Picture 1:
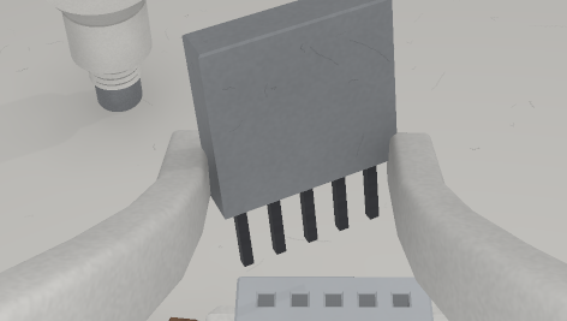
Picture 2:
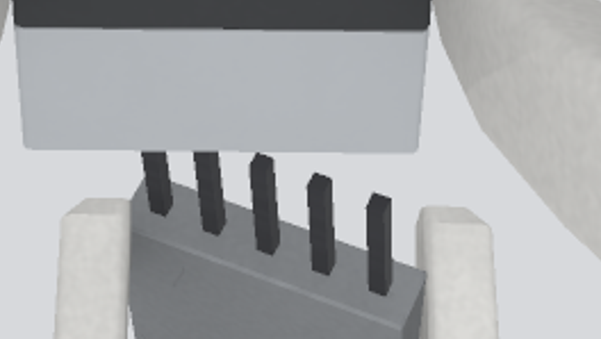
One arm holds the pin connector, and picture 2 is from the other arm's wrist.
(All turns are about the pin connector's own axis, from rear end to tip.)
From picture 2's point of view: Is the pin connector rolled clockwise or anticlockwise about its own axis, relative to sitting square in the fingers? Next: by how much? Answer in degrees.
25.0 degrees clockwise
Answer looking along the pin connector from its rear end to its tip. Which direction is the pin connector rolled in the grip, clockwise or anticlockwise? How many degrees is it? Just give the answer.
25.0 degrees anticlockwise
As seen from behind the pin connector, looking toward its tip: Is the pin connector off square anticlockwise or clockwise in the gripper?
Anticlockwise
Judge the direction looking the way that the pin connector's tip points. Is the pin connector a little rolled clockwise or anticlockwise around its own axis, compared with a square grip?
Anticlockwise
